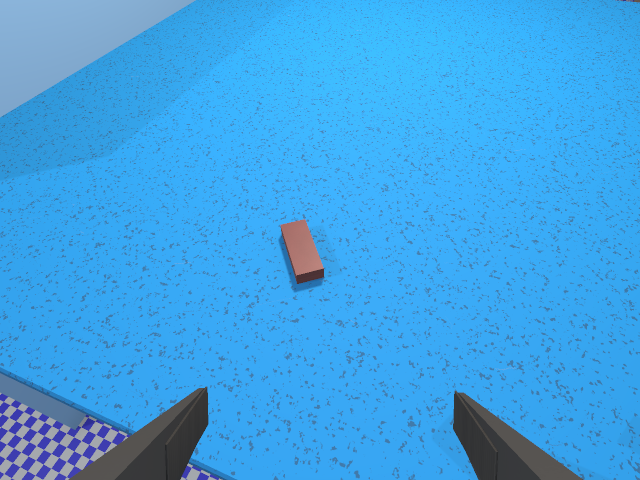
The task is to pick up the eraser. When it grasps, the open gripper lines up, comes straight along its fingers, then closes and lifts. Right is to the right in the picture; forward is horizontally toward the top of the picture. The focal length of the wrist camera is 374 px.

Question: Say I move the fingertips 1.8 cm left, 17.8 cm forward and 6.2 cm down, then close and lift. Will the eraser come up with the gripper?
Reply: No.

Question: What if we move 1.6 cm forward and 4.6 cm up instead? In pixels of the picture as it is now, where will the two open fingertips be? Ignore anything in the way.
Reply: (184, 315) and (477, 319)

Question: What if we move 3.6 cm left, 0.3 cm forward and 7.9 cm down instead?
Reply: (181, 442) and (354, 446)

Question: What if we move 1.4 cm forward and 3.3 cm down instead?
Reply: (229, 395) and (430, 398)
